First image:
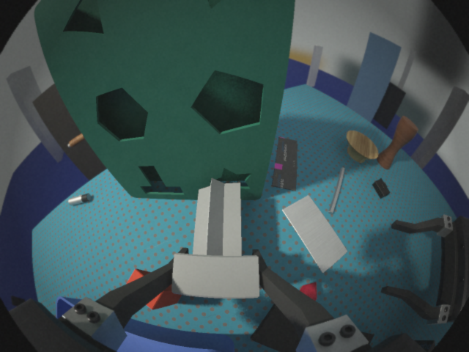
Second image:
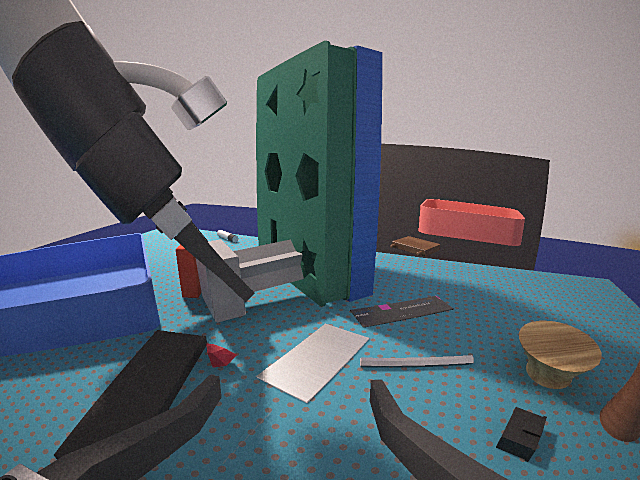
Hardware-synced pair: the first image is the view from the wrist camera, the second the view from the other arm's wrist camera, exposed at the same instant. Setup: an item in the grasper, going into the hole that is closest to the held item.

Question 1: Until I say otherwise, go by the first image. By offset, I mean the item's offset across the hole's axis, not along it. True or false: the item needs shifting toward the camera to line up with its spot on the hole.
True
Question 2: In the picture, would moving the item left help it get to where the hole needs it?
No
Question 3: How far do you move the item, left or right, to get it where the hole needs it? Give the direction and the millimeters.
8.9 mm right
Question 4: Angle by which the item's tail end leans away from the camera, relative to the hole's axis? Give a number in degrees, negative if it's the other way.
+3
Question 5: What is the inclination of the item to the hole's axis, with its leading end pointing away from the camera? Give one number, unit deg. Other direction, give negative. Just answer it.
-3
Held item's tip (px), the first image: x=221, y=189
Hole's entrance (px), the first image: x=232, y=181
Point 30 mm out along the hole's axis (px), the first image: x=232, y=215
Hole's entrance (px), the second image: x=307, y=261
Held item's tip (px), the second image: x=294, y=261
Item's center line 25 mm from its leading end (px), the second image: x=267, y=267
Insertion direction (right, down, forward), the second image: [0.85, -0.13, 0.51]
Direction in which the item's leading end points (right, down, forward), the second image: [0.85, -0.18, 0.50]
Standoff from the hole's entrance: 7.0 mm
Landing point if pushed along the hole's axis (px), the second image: x=301, y=259
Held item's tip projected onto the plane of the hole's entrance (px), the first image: x=221, y=182
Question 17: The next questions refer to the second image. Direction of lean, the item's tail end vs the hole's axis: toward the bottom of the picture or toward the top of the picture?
Down
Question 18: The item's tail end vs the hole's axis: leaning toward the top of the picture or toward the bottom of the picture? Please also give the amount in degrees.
3° down
